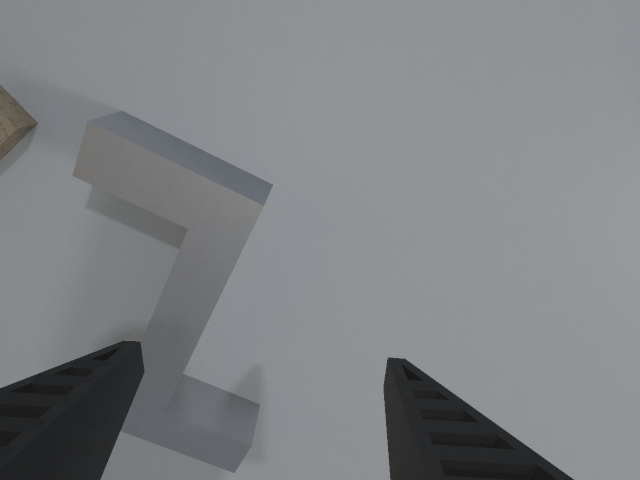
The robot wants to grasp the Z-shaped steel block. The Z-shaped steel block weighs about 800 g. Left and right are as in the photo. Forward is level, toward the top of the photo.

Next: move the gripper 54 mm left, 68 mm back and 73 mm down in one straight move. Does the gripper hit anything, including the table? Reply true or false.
false

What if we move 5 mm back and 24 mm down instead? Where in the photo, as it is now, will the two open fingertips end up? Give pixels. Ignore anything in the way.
(183, 309) and (374, 321)

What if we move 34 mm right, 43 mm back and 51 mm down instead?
(320, 362) and (461, 371)

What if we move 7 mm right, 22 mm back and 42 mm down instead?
(232, 324) and (389, 334)

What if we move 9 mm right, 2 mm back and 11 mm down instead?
(205, 330) and (421, 344)

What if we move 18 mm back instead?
(156, 424) and (380, 439)

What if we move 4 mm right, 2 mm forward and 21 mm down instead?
(192, 293) and (393, 306)

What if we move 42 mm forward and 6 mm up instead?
(79, 151) and (407, 172)
